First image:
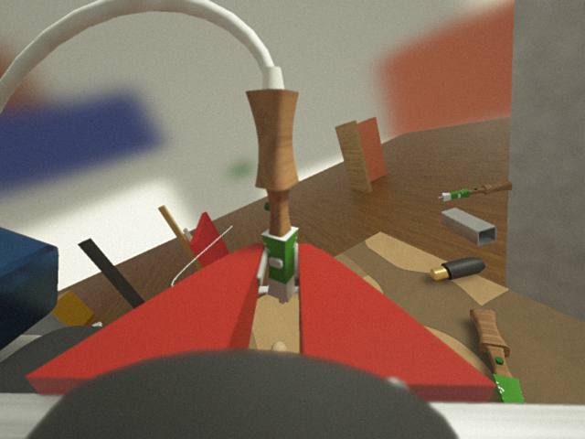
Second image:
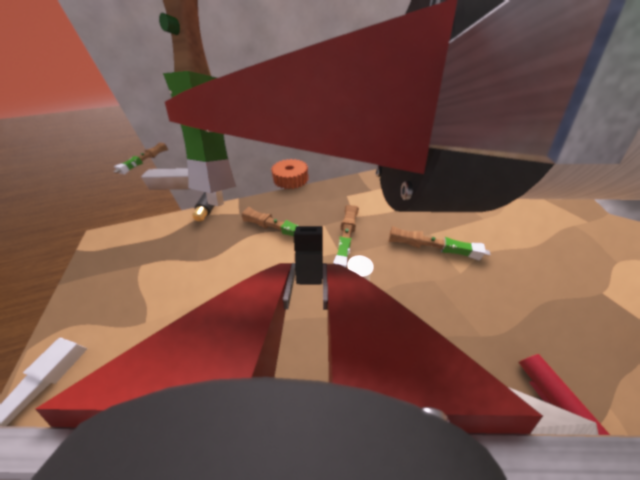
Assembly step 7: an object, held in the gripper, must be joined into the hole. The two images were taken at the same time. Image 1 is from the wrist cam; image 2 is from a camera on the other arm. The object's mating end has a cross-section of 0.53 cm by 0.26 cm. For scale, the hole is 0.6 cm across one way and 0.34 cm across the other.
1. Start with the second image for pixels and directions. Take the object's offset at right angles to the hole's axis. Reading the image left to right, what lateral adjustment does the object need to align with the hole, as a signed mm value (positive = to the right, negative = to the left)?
+32.8 mm

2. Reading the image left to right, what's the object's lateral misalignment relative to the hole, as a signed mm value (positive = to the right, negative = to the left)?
-32.8 mm

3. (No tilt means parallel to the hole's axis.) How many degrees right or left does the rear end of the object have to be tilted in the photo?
2° left.

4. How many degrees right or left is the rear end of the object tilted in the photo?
2° right.

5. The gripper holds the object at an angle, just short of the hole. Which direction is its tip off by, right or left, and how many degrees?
Left, 2 degrees

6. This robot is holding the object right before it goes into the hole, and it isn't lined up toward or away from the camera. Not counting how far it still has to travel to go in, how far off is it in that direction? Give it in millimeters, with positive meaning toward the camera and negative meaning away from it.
-9.2 mm

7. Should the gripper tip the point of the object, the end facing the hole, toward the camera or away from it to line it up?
Toward the camera

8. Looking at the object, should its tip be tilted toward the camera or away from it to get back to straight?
toward

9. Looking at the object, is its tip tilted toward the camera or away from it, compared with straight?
away
